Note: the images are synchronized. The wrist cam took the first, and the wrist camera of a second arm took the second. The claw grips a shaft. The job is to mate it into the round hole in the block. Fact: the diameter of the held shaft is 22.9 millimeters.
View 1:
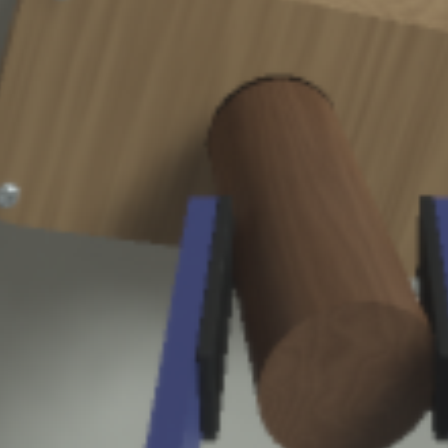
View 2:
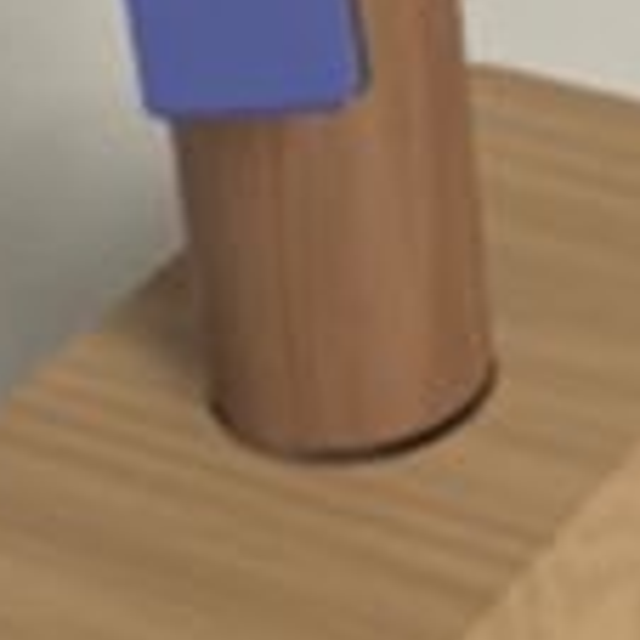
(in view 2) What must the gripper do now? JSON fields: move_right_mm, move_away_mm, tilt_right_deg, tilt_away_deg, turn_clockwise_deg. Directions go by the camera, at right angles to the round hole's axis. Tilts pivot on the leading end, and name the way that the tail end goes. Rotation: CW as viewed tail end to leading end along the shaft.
{"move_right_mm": 0.0, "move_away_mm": 0.0, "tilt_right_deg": 0, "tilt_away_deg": 0, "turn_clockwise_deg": 0}
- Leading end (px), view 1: [274, 140]
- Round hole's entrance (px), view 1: [273, 136]
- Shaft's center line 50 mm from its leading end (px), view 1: [338, 343]
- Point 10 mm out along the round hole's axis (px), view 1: [283, 166]
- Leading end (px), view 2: [350, 361]
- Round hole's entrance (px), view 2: [352, 377]
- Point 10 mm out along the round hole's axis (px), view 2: [339, 273]
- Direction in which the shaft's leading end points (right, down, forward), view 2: [0.04, 0.87, 0.50]
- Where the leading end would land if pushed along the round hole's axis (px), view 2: [352, 377]
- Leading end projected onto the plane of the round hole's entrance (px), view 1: [273, 135]
